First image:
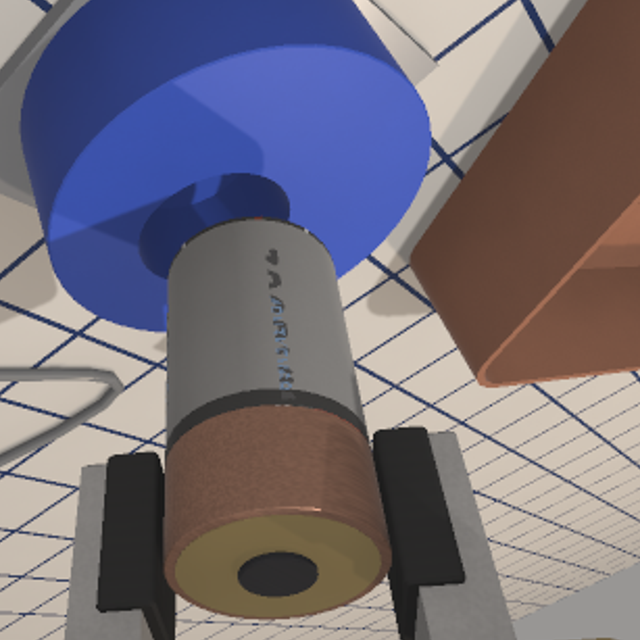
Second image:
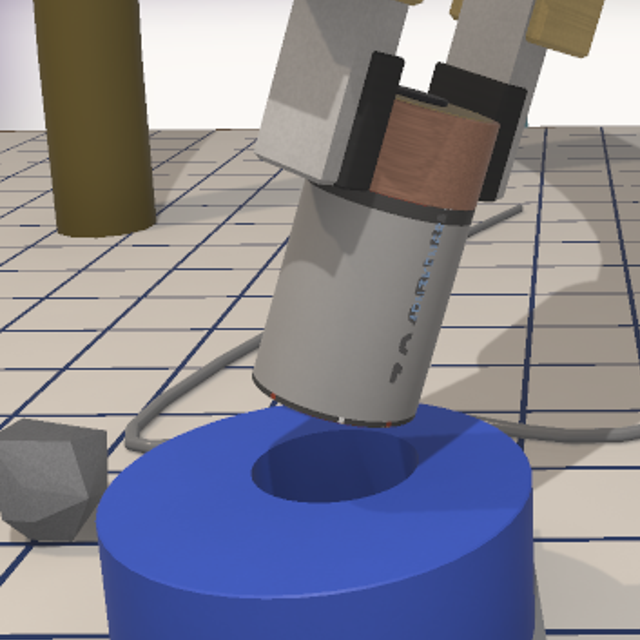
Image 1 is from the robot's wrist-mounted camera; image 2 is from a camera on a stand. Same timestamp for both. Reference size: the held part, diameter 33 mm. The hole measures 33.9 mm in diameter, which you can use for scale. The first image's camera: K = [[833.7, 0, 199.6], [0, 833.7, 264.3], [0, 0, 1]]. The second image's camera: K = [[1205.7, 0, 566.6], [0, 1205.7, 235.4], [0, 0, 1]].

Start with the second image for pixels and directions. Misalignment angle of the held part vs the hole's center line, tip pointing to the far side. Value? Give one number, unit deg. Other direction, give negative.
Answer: -3
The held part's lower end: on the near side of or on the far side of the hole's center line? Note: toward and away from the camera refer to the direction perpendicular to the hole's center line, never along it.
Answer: near side
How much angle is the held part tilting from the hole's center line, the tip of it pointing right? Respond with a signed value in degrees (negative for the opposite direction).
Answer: -18
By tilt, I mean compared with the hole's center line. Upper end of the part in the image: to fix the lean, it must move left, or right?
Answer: left
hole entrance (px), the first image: (215, 231)
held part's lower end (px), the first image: (251, 279)
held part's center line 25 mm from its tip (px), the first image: (259, 377)
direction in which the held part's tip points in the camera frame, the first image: [-0.02, -0.68, 0.74]
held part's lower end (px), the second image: (334, 395)
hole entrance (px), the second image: (336, 463)
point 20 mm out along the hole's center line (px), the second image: (330, 372)
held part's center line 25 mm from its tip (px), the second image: (368, 276)
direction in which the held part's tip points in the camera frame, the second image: [-0.29, 0.95, 0.14]
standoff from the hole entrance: 16.6 mm
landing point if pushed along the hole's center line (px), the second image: (339, 471)
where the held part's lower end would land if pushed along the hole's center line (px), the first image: (224, 219)
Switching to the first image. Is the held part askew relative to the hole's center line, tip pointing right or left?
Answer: right
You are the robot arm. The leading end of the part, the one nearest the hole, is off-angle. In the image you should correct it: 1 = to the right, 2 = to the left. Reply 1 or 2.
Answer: 2
